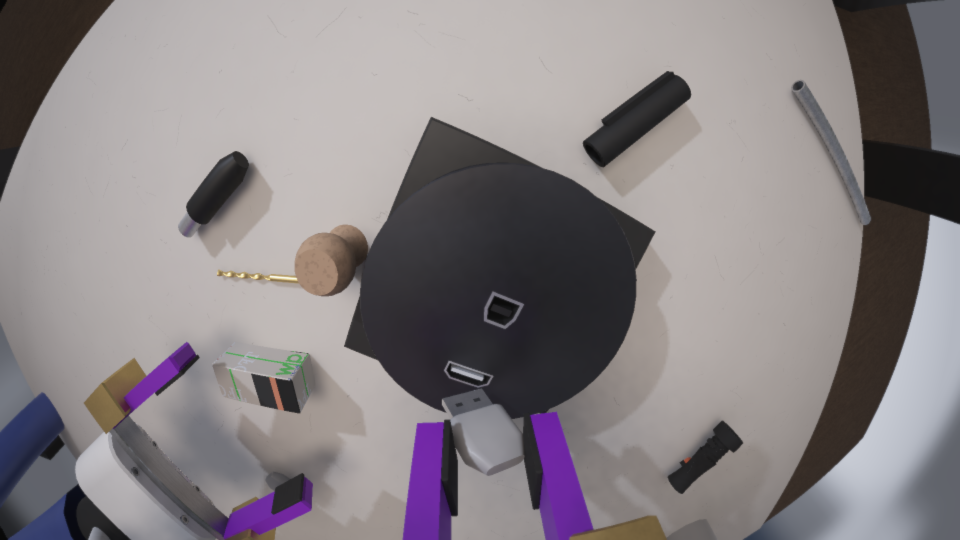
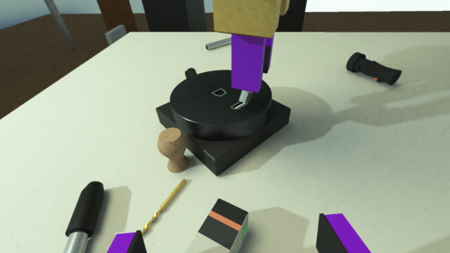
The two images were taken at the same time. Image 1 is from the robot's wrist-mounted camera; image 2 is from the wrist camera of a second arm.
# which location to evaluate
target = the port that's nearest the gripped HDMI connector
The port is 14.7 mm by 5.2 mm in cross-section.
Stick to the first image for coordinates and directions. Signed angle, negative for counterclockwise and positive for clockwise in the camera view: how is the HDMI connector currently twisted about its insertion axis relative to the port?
-18°
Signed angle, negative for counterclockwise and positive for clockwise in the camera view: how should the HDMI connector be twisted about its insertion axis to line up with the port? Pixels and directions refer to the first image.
18°
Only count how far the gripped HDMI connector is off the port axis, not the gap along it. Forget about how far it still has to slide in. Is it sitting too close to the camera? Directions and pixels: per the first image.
No
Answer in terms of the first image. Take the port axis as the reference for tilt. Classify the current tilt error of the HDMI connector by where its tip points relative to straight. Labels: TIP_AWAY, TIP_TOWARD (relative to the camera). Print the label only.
TIP_TOWARD
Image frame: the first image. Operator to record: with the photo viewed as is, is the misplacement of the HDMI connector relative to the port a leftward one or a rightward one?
Leftward
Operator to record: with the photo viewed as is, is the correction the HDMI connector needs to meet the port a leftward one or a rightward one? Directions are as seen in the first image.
Rightward
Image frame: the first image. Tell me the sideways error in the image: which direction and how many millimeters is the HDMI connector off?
Left, 2 mm
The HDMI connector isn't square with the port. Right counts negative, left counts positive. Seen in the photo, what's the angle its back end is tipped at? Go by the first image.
-24°
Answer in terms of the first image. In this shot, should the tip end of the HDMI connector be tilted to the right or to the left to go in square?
It should be tilted to the right.
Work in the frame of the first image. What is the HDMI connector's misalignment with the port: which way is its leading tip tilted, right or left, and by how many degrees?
Left, 24 degrees
